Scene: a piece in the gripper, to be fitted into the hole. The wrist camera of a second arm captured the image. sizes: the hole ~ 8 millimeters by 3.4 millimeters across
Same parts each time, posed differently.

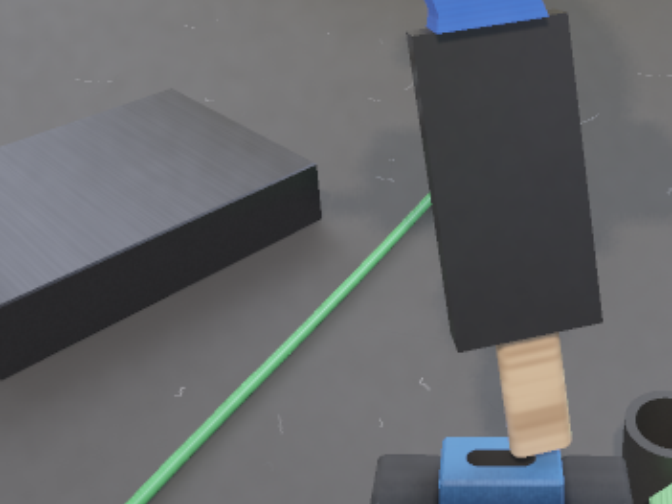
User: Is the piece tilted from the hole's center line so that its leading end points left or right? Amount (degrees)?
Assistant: 7° right

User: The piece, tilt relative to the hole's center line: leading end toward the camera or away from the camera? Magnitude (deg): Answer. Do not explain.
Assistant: 1° toward

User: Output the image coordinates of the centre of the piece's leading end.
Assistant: [541, 446]

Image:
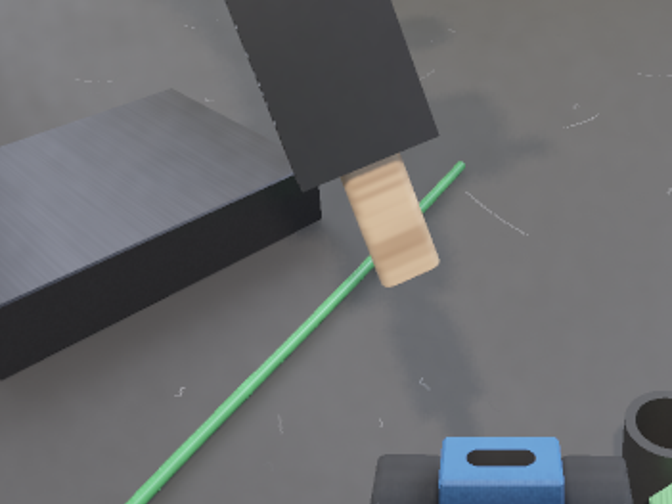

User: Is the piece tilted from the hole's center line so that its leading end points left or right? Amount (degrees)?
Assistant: 18° right

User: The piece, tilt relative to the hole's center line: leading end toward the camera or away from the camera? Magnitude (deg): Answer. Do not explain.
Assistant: 0°

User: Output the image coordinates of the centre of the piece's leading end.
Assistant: [411, 273]

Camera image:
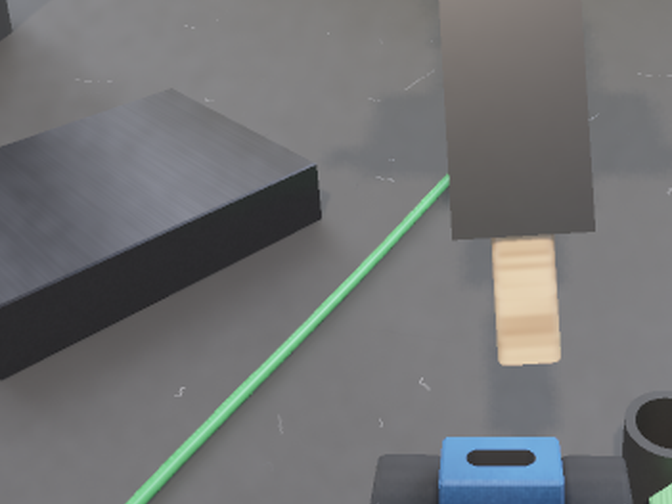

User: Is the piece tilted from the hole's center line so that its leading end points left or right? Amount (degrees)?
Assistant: 3° right

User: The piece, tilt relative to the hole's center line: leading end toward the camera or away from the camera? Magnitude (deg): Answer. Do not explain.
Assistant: 15° toward

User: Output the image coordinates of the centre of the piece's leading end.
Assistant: [529, 361]

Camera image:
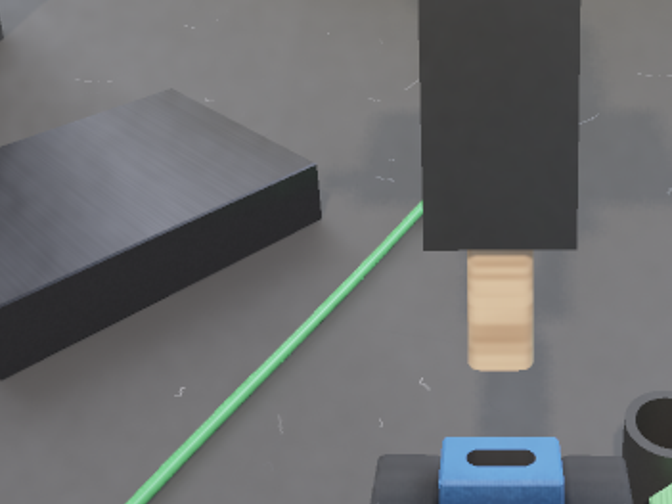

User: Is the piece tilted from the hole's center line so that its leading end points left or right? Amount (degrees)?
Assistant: 0°

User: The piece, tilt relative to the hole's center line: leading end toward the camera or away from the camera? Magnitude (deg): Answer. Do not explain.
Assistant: 0°

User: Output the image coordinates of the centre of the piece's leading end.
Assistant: [500, 364]

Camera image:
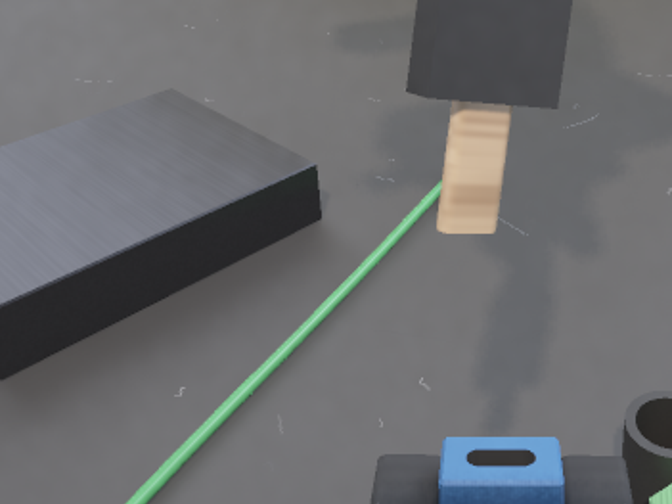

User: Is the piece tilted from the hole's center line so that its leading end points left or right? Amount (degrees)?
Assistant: 8° left

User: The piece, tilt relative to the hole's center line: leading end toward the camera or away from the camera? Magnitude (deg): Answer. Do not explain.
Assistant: 8° toward

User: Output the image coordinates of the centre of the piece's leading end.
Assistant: [465, 231]

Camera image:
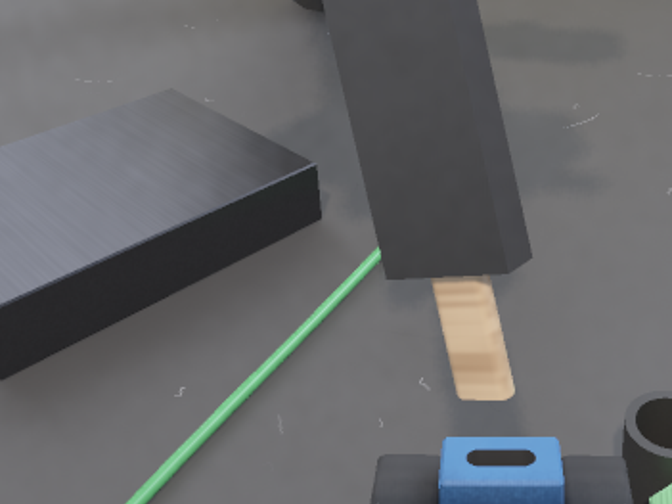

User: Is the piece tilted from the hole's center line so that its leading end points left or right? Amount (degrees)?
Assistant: 12° right

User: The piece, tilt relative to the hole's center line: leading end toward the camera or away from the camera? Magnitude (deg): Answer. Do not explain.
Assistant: 8° toward

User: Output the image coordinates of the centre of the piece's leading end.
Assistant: [486, 395]

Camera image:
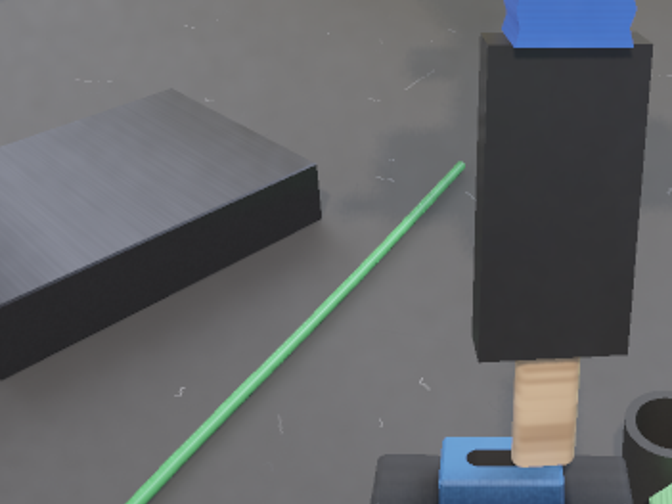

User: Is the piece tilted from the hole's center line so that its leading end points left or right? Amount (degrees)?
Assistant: 2° left

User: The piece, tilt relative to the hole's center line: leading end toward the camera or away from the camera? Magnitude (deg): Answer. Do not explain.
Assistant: 4° away

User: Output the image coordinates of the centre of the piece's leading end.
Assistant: [542, 458]

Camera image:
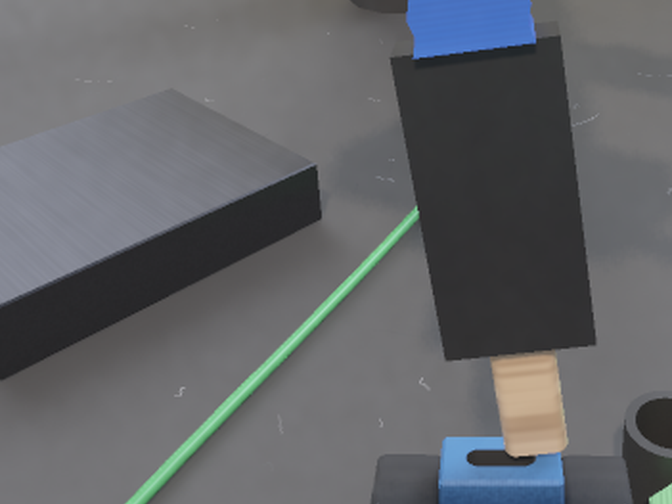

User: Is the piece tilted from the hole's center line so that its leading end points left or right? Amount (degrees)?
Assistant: 7° right

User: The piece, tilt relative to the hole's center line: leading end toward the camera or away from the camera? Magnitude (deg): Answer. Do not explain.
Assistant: 8° away

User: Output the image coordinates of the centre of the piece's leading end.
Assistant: [536, 446]
